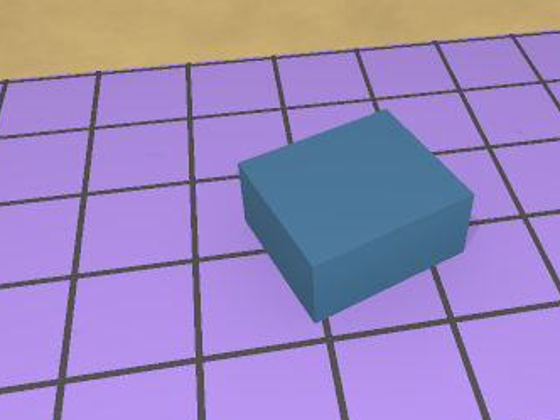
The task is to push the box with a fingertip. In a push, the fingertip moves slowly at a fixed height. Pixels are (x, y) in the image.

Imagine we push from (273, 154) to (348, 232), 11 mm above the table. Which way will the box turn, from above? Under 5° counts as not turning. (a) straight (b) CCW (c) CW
b
